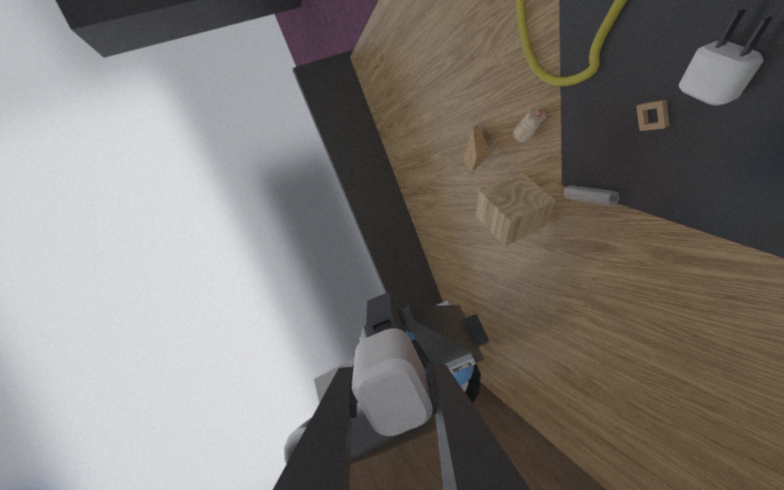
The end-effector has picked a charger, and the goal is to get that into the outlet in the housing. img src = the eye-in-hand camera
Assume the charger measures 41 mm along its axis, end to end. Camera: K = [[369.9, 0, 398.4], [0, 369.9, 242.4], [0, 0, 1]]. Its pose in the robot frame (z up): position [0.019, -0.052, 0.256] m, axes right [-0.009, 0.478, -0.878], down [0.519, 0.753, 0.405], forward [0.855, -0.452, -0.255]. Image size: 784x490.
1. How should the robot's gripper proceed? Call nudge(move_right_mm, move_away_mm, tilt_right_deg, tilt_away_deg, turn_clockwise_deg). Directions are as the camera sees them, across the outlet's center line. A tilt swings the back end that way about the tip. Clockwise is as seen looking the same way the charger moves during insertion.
nudge(-0.4, 0.1, 0, 0, 0)

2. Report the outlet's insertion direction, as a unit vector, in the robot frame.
[0.69, -0.66, -0.30]

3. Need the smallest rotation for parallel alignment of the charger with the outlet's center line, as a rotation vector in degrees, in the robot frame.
[0, 0, 0]

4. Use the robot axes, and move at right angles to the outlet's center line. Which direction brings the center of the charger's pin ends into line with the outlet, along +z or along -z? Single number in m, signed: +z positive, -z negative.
0.000

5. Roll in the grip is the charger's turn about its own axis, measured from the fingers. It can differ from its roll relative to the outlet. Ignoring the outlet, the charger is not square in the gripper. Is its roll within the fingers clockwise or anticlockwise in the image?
Anticlockwise

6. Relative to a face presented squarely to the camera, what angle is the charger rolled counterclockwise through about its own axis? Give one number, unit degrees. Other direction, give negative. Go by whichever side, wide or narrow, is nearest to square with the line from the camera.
20

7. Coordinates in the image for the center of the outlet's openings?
[388, 337]

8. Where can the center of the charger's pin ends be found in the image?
[389, 337]

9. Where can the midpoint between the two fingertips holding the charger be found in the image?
[392, 370]

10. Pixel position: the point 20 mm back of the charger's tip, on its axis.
[390, 364]

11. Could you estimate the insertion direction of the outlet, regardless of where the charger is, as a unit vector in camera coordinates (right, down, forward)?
[-0.06, -0.26, 0.96]

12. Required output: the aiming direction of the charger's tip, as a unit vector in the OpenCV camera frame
[-0.06, -0.26, 0.96]

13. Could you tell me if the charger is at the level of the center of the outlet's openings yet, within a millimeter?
yes

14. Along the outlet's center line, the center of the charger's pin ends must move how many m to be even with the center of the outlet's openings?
0.000 m

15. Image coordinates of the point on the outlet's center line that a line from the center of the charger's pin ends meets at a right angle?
[388, 337]

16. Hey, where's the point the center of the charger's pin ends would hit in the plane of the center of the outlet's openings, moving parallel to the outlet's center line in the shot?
[389, 337]
